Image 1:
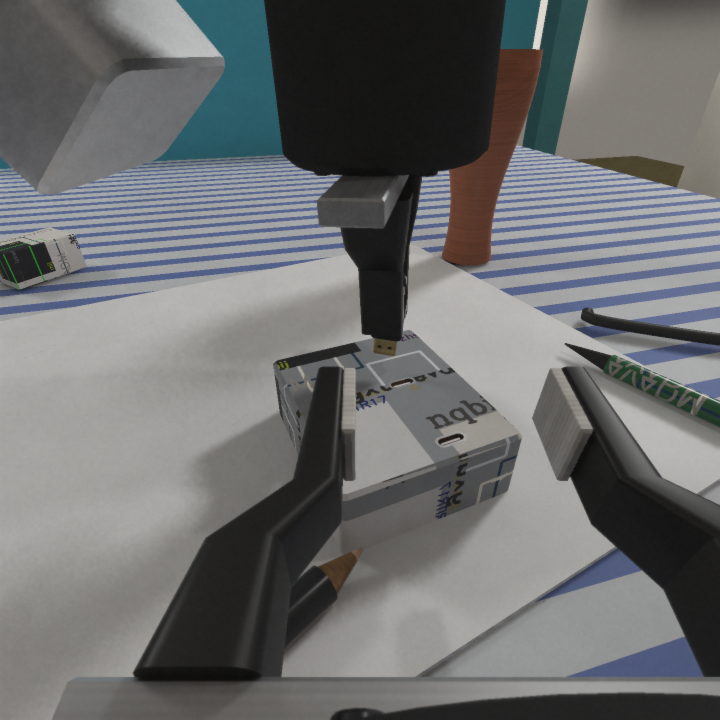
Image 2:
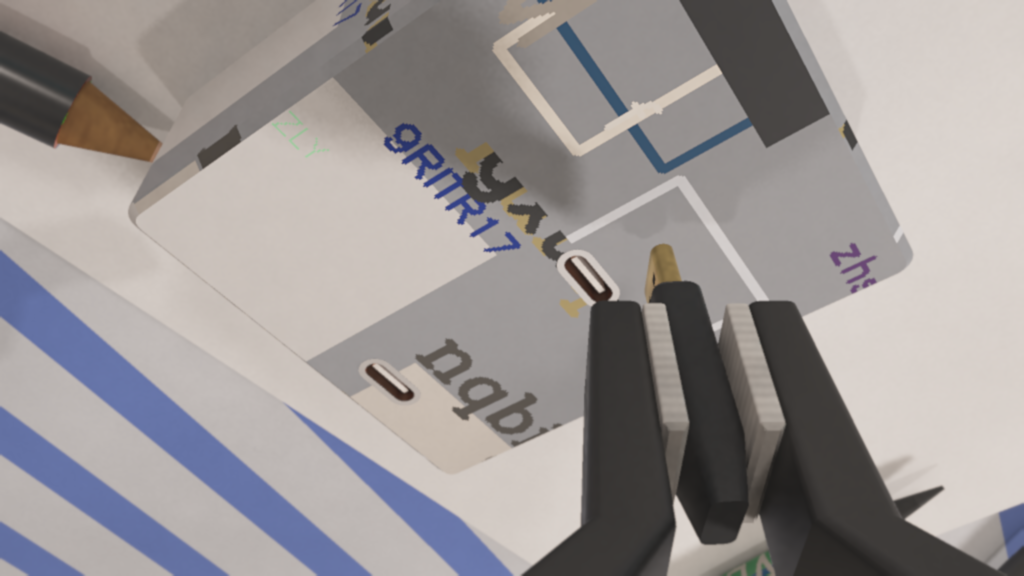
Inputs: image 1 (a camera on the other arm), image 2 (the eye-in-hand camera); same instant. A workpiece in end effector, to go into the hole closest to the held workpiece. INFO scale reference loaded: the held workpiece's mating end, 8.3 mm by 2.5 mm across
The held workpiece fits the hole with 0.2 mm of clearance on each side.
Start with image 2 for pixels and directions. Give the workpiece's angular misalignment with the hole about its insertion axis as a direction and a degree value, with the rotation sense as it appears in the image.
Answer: clockwise 35 deg

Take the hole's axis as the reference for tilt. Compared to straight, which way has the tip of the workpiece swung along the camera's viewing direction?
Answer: Toward the camera

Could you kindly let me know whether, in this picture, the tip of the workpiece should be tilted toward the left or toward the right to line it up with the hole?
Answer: The tip should be tilted toward the right.

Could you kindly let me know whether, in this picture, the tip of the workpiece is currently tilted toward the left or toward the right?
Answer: The tip is tilted toward the left.

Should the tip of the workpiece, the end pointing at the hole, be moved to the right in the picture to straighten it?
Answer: Yes

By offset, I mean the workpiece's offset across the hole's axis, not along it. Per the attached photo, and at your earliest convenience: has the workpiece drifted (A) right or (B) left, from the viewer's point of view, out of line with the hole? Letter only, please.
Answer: A

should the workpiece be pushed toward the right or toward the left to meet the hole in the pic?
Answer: toward the left

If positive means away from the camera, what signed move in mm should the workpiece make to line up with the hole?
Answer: +6.2 mm

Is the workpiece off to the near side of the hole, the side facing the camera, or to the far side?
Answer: near
